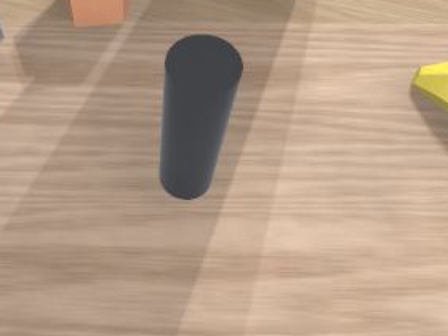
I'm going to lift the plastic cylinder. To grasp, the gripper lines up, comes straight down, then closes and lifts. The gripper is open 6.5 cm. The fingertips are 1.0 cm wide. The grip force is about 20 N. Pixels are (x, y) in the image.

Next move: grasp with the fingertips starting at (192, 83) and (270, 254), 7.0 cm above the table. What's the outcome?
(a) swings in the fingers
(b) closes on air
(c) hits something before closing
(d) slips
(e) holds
c
